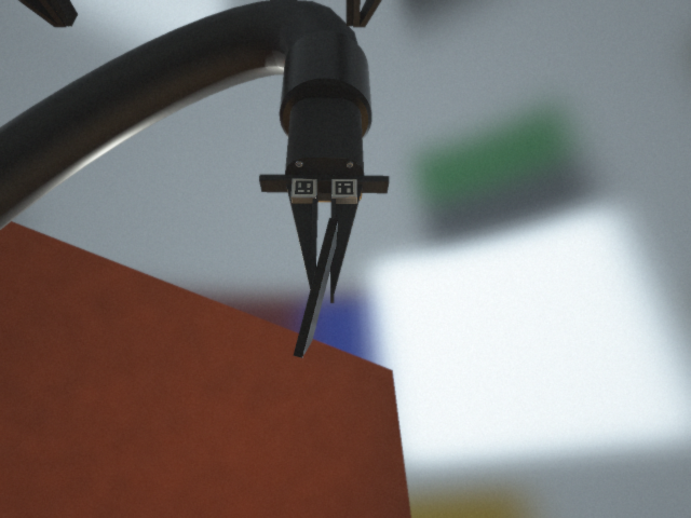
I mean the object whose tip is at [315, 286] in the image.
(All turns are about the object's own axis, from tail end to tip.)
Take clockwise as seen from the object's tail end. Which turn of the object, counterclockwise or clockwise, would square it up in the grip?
Clockwise

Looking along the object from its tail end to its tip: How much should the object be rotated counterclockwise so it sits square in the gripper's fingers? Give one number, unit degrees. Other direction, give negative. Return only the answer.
-14.1

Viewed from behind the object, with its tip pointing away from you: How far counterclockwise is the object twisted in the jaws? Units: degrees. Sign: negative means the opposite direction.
14.1

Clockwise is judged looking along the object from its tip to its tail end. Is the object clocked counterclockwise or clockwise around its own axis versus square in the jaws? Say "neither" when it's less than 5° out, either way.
Clockwise
